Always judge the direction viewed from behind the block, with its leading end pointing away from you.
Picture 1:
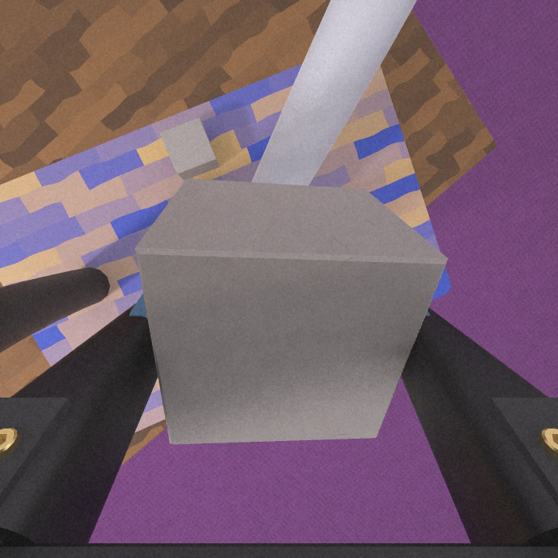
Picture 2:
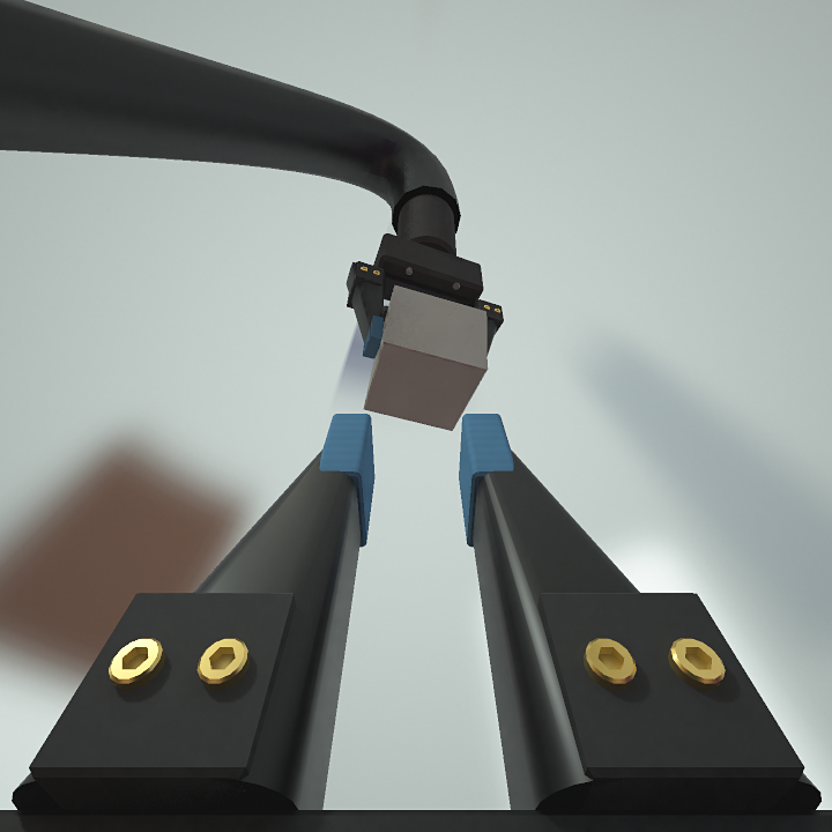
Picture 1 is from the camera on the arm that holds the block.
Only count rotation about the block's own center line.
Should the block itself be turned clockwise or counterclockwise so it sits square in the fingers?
Counterclockwise
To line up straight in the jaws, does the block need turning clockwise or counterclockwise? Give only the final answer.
Counterclockwise
